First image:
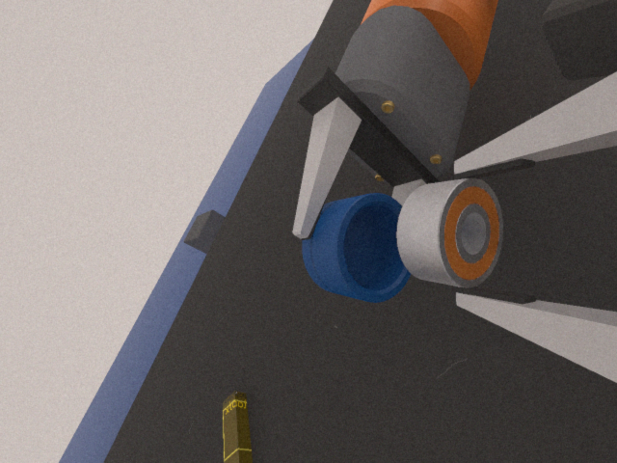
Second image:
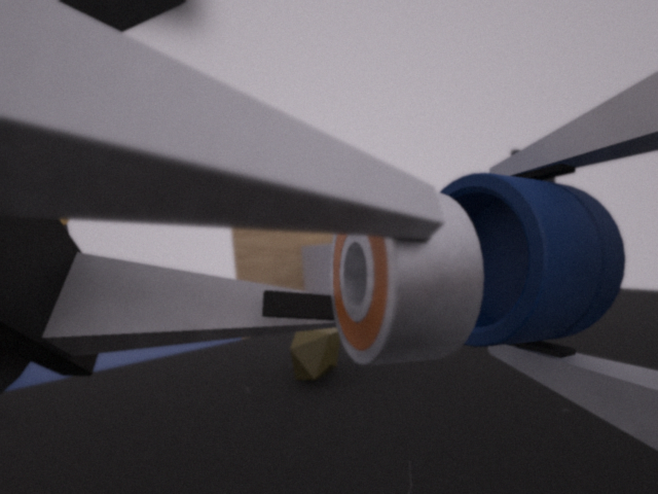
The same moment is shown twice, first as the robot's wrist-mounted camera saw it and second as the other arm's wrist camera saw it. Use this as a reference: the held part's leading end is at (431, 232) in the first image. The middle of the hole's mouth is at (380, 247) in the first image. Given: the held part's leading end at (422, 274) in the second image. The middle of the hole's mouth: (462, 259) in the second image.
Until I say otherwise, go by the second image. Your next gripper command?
Swing the held part's back end 3.3° closer to the camera, pivoting on its leading end. Move the held part 3.1 mm up in the image and 7.3 mm farther from the camera. Then guide it straight in.
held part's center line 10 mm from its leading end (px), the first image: (460, 233)
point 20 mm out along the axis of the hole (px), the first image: (429, 248)
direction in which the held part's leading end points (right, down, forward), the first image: [-0.50, -0.06, 0.86]
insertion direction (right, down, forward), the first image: [-0.52, -0.01, 0.85]
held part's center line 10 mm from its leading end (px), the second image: (374, 274)
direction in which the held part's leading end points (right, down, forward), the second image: [0.96, 0.01, 0.29]
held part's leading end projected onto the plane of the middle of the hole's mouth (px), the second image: (487, 274)
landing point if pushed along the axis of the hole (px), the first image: (392, 233)

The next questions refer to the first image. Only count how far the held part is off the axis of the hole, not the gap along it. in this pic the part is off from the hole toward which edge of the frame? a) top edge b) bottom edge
a

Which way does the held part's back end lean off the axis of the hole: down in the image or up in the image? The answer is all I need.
down
